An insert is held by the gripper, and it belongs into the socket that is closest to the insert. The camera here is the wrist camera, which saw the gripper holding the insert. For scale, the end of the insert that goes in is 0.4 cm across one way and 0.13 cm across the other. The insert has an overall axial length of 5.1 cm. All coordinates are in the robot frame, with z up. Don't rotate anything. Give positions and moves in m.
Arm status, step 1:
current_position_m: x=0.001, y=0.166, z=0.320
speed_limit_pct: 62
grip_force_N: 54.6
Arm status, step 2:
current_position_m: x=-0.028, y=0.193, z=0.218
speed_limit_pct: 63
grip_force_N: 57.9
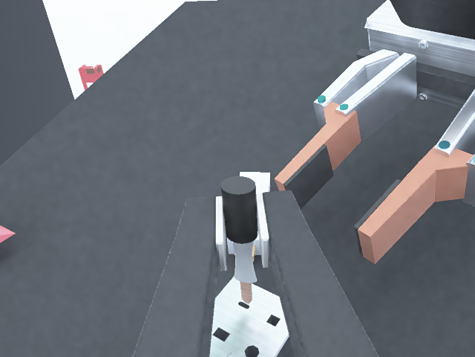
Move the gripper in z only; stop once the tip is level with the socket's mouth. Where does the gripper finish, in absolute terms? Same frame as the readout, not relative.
x=-0.028, y=0.193, z=0.214
